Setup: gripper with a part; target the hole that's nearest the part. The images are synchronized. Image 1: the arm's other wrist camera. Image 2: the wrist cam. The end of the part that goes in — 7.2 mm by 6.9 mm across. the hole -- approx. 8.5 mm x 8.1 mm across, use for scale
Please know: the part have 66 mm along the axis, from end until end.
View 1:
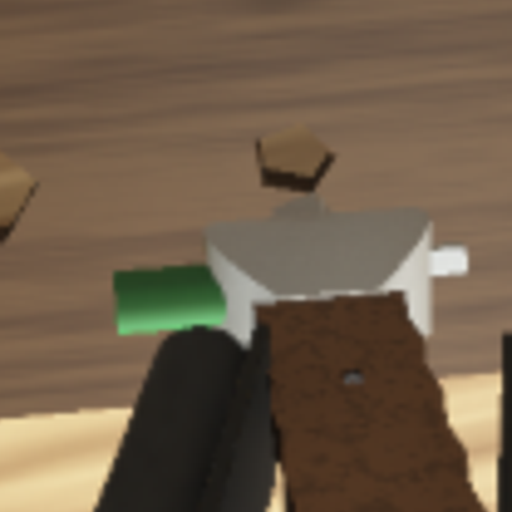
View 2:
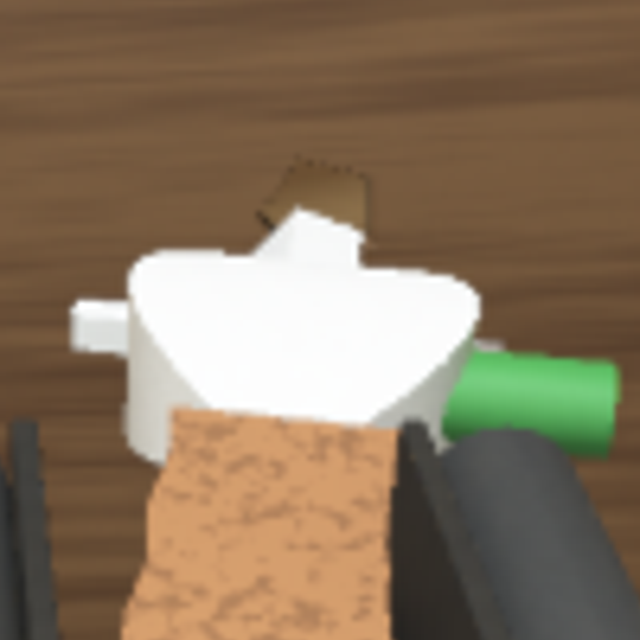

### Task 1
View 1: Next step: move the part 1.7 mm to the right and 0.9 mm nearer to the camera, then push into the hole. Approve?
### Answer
Not yet. That move goes the wrong way. Tilt the part's back end 7° to the left and 11° further from the camera, pivoting on its leading end. Turn it 5° anticlockwise, as seen from its back end. Move the part 1.7 mm to the left and 0.9 mm nearer to the camera. Then guide it straight in.
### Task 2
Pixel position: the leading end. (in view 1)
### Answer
[305, 224]
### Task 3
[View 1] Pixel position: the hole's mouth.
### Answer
[293, 160]
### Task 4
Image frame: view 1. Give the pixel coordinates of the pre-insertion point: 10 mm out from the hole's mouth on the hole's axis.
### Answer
[289, 210]
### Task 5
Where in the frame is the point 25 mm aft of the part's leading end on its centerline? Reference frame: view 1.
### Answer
[334, 331]
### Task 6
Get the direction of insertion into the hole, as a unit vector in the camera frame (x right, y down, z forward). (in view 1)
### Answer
[-0.07, -0.50, 0.86]
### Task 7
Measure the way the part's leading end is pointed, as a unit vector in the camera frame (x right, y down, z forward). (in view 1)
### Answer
[-0.21, -0.34, 0.92]
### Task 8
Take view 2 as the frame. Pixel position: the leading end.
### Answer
[312, 255]
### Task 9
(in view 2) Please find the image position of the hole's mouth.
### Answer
[320, 215]
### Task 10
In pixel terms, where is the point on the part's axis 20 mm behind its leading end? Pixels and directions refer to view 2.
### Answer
[288, 425]
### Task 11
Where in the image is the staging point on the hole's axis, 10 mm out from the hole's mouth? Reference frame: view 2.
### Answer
[333, 266]
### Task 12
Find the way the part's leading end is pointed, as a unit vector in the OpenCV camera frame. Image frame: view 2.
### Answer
[0.22, -0.51, 0.83]
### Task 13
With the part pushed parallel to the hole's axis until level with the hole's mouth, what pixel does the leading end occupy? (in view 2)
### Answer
[299, 200]
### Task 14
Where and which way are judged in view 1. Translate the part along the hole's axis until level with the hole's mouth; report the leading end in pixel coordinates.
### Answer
[308, 169]
